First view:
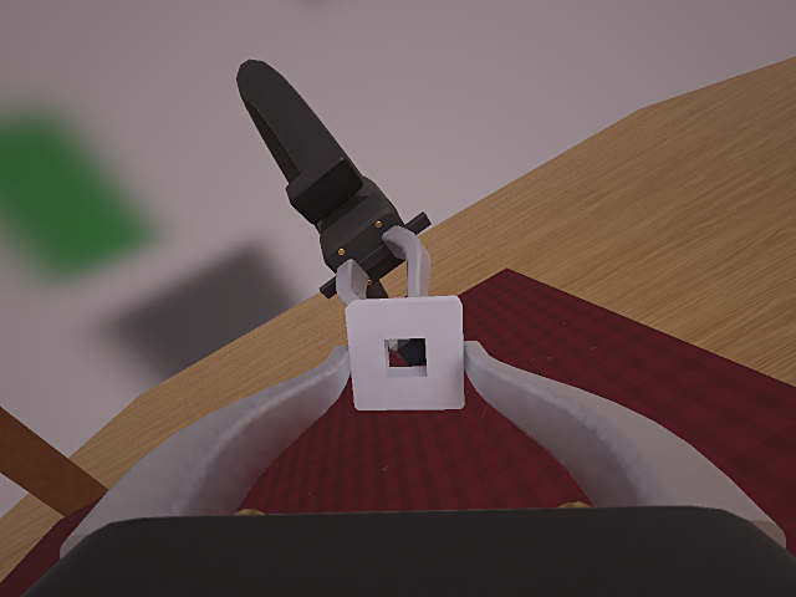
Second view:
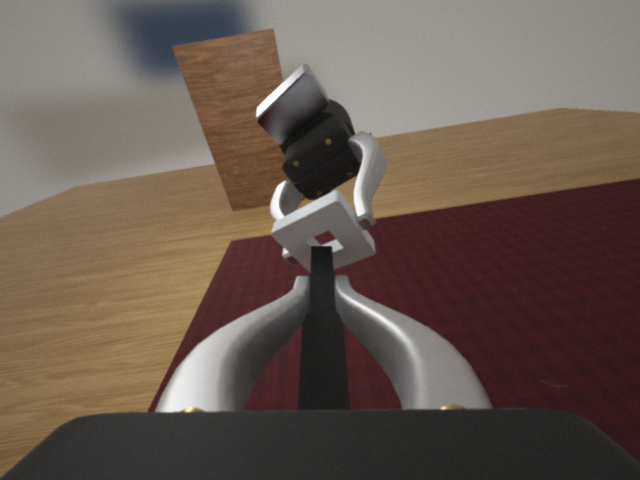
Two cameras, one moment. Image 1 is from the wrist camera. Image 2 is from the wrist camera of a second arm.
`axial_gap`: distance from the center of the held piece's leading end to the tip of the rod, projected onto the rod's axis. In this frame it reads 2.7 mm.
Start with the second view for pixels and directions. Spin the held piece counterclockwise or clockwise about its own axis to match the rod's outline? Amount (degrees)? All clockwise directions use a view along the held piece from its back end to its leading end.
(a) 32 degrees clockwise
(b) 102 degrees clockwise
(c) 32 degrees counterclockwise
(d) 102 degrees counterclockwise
c
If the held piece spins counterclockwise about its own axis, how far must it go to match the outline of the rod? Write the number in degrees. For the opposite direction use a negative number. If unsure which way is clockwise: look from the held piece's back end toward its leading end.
32
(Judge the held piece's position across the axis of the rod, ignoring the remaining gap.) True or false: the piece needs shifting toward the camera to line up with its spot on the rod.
False
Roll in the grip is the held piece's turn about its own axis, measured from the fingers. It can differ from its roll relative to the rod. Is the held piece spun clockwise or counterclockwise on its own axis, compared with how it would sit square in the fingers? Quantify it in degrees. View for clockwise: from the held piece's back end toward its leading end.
1 degree counterclockwise
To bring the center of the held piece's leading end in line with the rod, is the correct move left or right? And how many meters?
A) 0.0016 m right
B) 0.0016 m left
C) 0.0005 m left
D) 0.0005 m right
B
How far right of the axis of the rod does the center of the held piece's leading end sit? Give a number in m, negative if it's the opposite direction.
0.0016
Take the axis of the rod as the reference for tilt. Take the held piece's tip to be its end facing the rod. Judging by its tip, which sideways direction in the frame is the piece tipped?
Left
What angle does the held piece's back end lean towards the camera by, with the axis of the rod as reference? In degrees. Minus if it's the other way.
1
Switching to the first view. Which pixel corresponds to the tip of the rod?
(415, 353)
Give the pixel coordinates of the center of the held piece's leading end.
(406, 349)
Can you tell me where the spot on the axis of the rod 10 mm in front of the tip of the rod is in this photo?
(416, 361)
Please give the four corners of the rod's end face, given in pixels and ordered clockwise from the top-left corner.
(397, 350), (419, 334), (434, 356), (412, 370)
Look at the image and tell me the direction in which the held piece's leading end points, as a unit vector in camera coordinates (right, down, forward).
[0.08, -0.20, 0.98]
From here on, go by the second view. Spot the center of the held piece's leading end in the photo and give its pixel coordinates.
(324, 244)
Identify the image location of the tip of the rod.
(321, 253)
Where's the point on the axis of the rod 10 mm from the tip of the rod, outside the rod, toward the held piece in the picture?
(321, 241)
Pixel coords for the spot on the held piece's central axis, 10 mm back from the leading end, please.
(325, 233)
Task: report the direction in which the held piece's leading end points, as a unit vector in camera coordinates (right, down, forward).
[-0.06, 0.69, -0.72]
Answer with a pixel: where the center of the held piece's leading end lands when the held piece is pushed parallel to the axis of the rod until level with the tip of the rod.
(324, 247)
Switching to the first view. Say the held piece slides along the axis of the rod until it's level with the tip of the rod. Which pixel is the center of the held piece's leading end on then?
(406, 346)
